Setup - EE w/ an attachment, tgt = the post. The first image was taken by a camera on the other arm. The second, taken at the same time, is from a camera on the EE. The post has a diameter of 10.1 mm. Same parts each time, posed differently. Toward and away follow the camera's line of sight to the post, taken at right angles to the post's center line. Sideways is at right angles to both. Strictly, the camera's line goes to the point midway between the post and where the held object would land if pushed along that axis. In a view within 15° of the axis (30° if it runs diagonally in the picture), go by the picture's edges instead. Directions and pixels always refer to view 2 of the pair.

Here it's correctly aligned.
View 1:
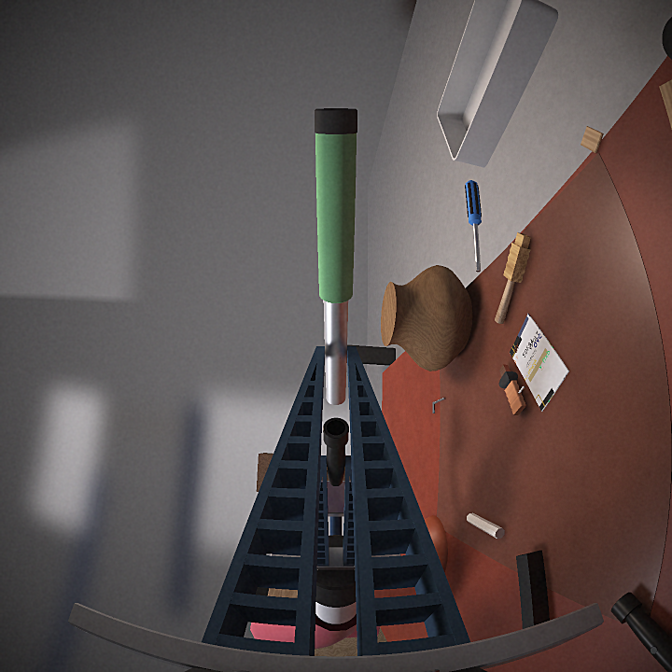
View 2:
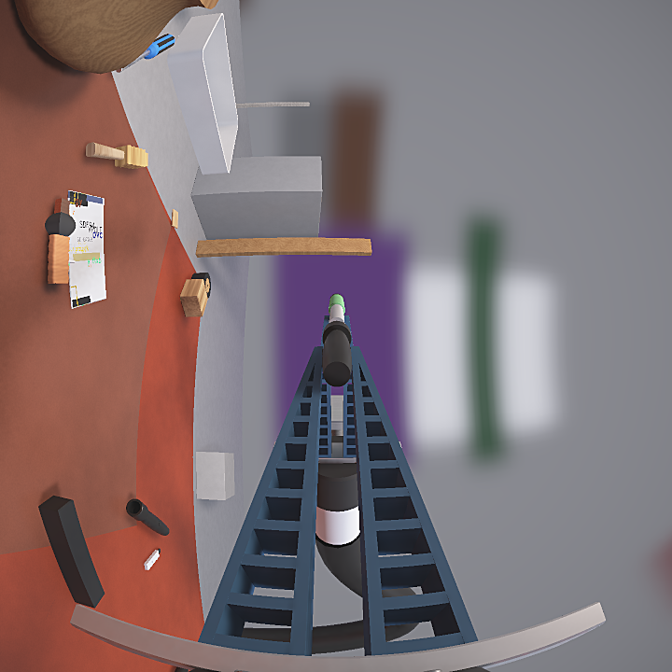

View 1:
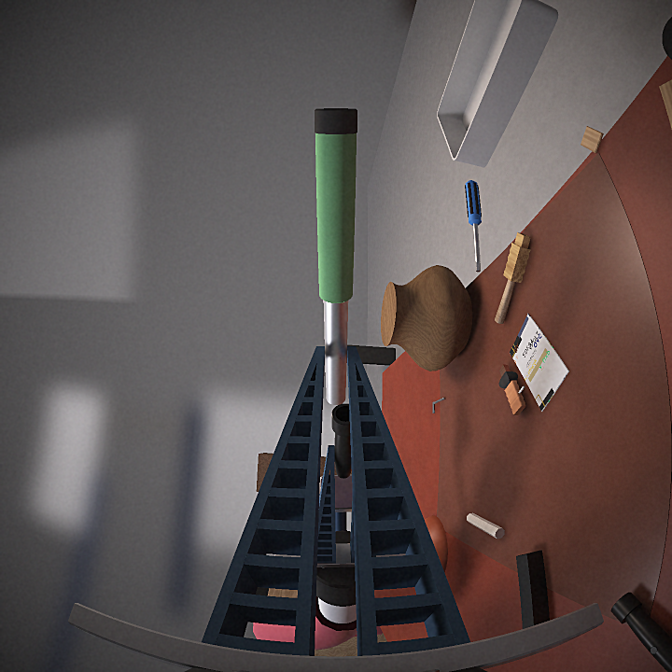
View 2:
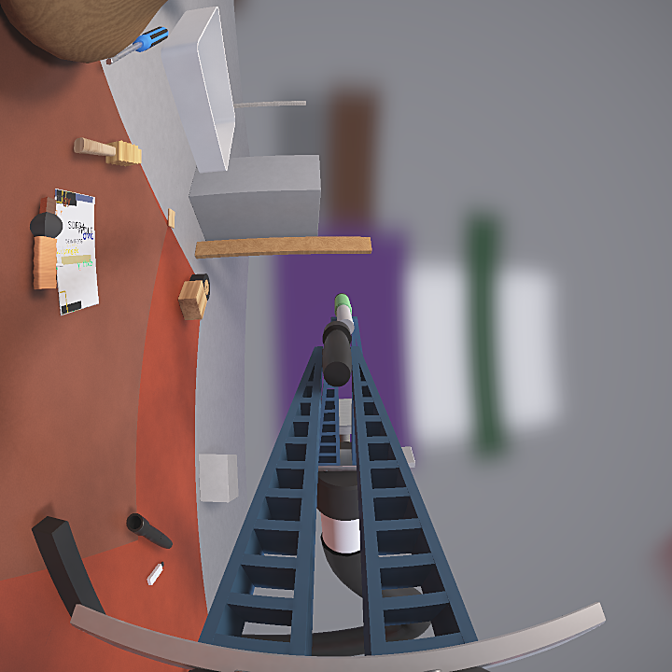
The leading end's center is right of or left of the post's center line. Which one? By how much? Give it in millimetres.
5 mm left

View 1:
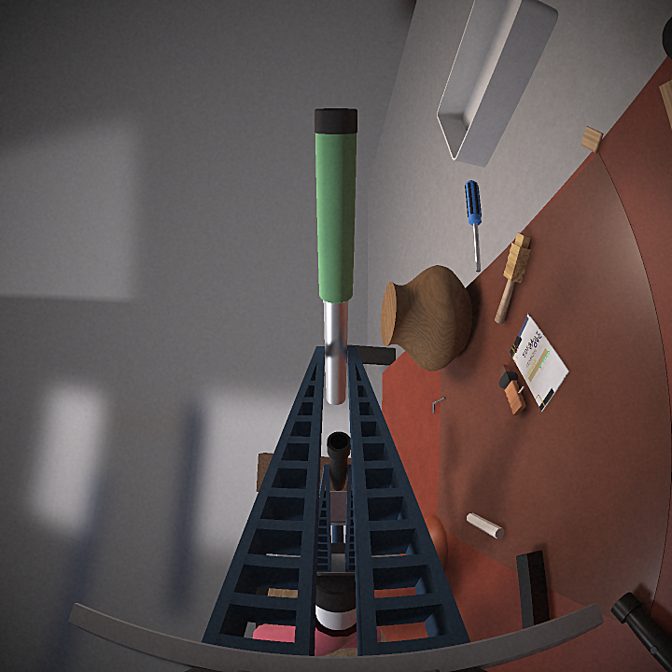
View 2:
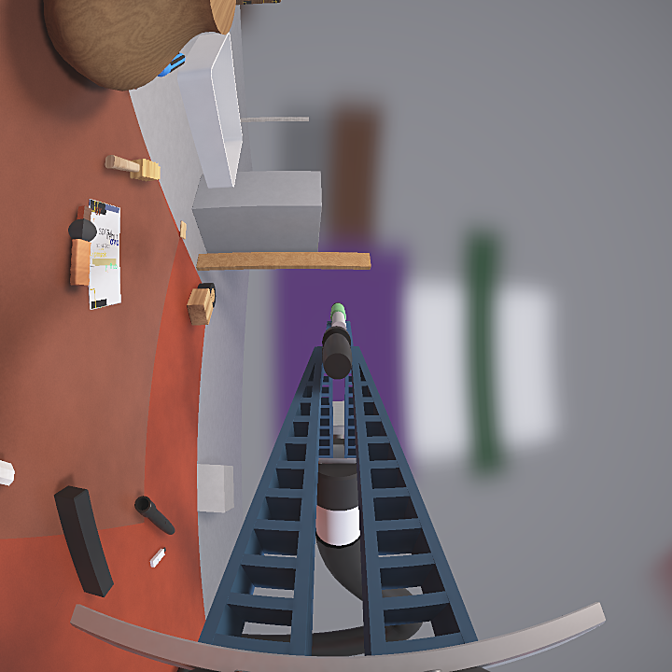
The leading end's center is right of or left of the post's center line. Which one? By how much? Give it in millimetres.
2 mm left

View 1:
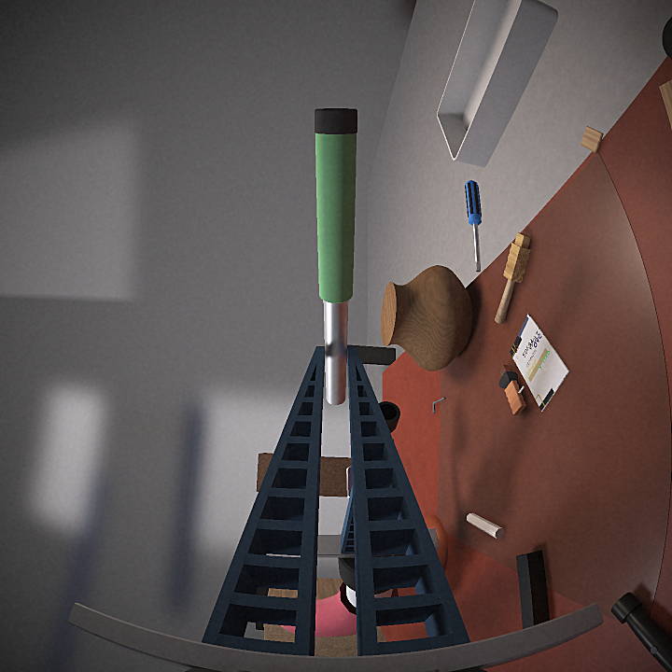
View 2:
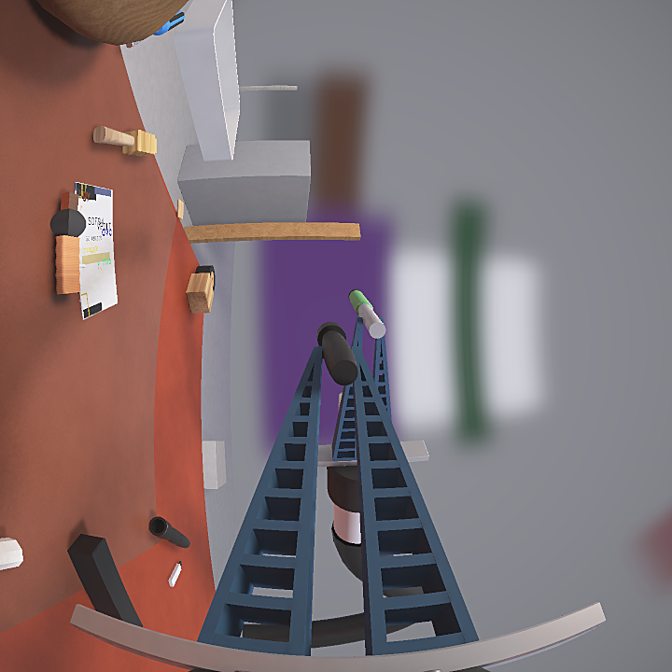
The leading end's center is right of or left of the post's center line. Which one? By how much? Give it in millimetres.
26 mm left

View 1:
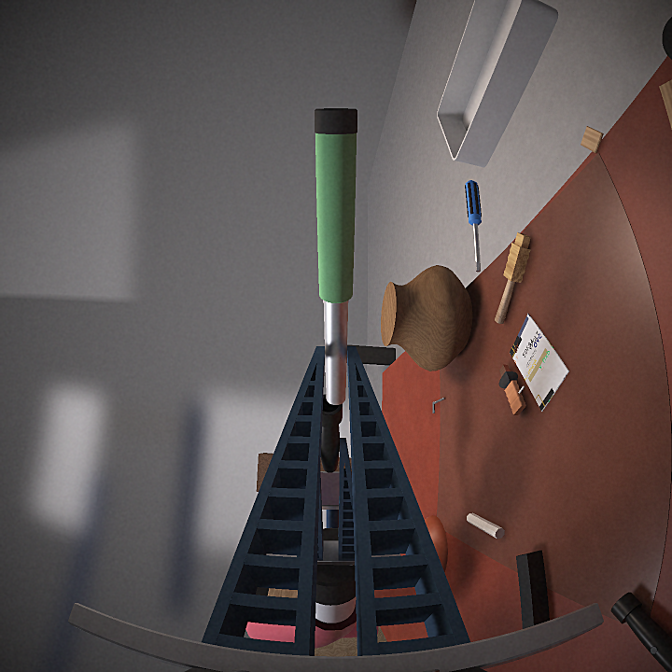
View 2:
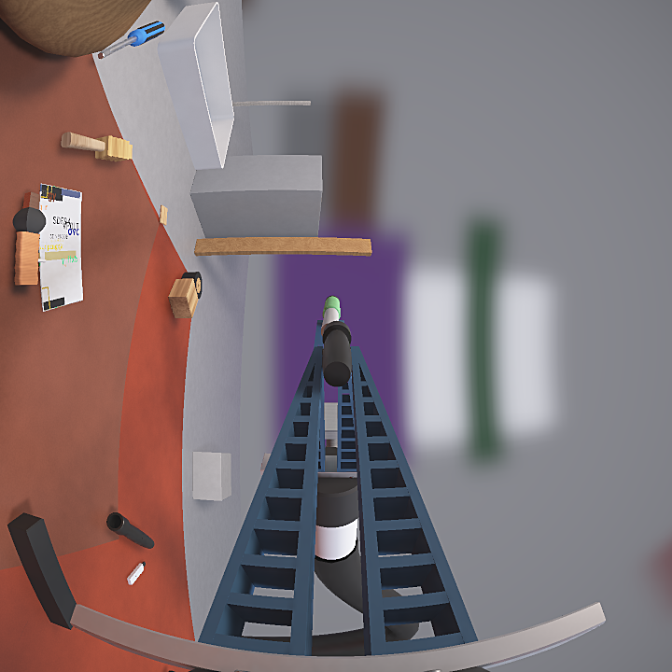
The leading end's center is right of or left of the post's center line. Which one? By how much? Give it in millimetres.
4 mm right
